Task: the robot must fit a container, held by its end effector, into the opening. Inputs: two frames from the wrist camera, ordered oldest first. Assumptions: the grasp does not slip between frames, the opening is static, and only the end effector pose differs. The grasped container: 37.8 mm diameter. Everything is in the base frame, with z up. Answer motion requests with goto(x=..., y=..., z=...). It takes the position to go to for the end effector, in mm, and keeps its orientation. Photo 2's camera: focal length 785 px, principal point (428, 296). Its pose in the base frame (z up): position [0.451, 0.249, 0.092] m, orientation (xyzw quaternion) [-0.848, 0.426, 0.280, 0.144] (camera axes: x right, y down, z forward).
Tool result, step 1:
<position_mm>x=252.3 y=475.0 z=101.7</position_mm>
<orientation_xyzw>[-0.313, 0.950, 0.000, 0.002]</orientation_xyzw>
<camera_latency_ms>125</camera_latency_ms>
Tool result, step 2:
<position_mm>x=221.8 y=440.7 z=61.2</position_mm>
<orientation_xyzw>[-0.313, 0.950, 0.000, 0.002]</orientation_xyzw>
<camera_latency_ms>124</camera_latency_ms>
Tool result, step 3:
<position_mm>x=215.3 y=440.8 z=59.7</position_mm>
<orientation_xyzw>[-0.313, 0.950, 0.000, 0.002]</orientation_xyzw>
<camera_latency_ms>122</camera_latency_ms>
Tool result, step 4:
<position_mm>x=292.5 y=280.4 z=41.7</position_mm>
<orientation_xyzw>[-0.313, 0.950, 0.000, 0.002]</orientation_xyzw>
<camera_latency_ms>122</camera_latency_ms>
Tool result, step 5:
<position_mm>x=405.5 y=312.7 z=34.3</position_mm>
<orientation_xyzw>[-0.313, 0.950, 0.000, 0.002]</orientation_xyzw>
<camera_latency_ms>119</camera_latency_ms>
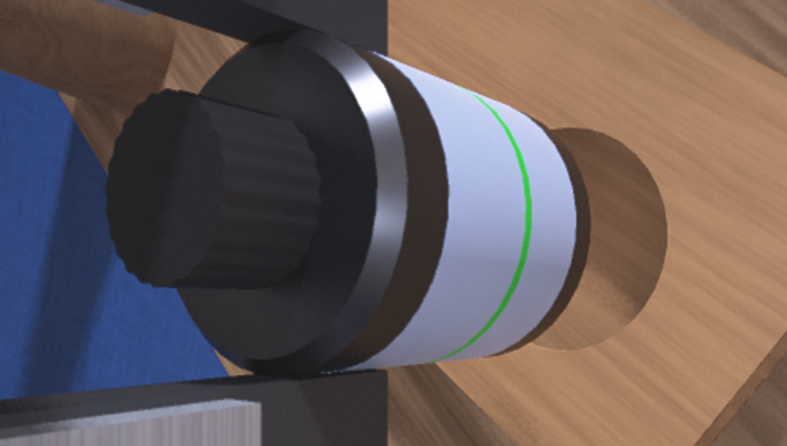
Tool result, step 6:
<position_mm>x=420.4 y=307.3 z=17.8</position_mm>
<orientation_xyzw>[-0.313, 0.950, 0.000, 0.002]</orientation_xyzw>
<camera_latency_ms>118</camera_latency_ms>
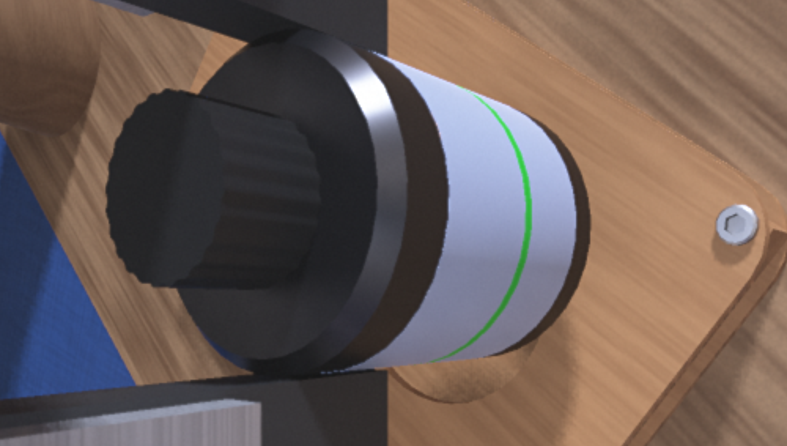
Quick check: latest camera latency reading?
118 ms
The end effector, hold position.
goto(x=420.4, y=307.3, z=17.8)
